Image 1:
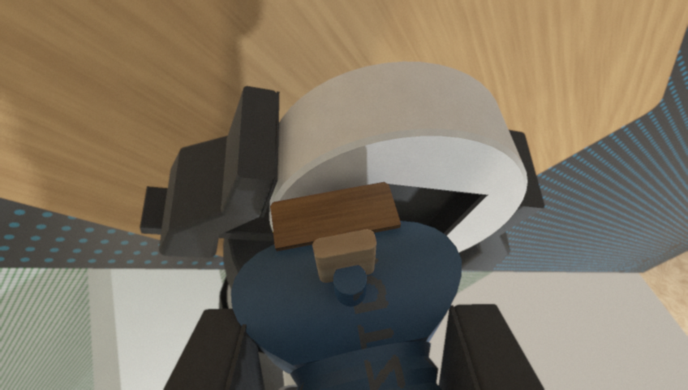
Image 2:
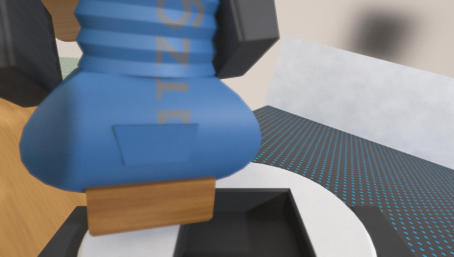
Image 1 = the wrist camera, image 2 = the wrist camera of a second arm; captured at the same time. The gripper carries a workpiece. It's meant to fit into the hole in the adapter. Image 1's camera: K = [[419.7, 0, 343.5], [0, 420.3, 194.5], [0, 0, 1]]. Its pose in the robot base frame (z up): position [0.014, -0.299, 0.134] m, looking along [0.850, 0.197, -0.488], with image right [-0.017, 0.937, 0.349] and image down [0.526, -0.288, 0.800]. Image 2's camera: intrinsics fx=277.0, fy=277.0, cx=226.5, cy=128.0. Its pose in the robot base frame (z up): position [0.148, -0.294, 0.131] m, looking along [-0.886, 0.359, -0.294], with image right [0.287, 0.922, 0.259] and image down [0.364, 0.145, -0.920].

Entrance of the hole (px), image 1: (409, 220)
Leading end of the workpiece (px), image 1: (332, 218)
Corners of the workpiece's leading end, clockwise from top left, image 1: (273, 201), (384, 181), (379, 232), (289, 249)
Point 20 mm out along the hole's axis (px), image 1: (427, 301)
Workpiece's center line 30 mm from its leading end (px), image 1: (362, 366)
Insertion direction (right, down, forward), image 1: [-0.10, -0.83, 0.56]
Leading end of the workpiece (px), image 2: (150, 196)
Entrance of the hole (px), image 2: (241, 220)
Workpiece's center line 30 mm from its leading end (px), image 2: (151, 62)
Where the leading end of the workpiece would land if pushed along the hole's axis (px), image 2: (151, 210)
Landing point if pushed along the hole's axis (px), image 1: (330, 204)
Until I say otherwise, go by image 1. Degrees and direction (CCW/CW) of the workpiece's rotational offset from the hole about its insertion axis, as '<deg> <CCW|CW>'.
19.4 CCW
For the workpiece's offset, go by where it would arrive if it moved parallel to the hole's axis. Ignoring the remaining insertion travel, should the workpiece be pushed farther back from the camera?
Yes.
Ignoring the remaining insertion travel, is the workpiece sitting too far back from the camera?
No.
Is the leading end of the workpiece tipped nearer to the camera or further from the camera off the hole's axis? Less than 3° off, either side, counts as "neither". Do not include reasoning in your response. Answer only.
neither
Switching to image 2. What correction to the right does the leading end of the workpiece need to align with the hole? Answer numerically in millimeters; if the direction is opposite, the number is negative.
20
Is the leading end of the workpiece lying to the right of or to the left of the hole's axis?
Left
